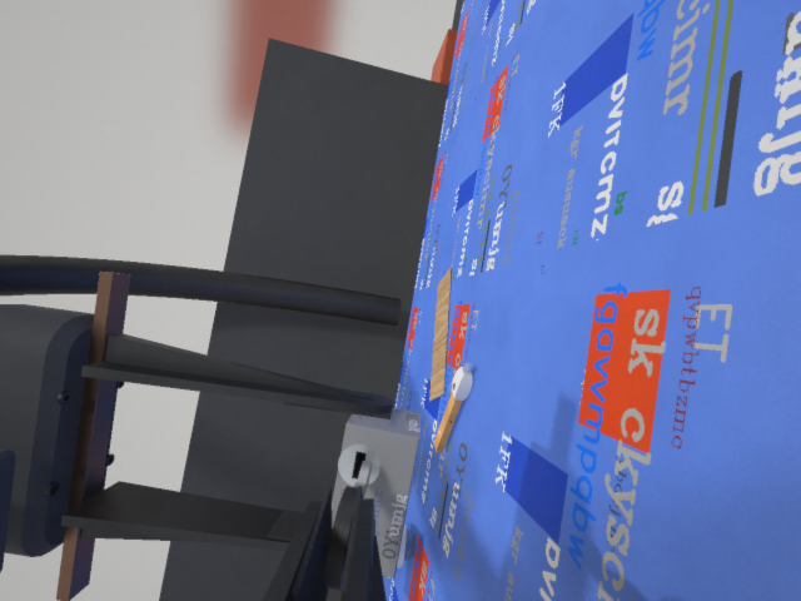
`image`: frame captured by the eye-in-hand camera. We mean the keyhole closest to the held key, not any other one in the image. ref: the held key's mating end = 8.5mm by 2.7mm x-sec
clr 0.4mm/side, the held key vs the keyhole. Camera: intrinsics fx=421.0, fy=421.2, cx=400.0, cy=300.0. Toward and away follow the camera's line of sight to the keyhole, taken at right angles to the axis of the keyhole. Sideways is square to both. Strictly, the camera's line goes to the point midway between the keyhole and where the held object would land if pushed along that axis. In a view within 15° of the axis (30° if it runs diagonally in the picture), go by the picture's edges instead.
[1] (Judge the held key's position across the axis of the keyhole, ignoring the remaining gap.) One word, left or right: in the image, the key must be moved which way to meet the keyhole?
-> left

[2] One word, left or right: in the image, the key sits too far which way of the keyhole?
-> right

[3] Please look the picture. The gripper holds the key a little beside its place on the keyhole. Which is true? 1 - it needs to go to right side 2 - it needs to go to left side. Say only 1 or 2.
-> 2

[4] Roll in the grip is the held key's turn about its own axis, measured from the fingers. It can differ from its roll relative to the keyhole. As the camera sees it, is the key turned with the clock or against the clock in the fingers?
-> with
